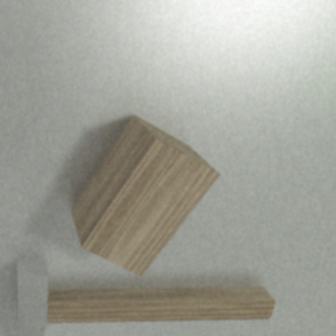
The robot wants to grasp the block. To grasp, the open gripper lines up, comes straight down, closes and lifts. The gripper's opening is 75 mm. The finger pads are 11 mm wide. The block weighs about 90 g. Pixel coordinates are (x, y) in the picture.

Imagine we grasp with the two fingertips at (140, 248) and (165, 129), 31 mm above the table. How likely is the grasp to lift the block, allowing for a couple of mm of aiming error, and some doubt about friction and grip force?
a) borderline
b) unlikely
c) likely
b
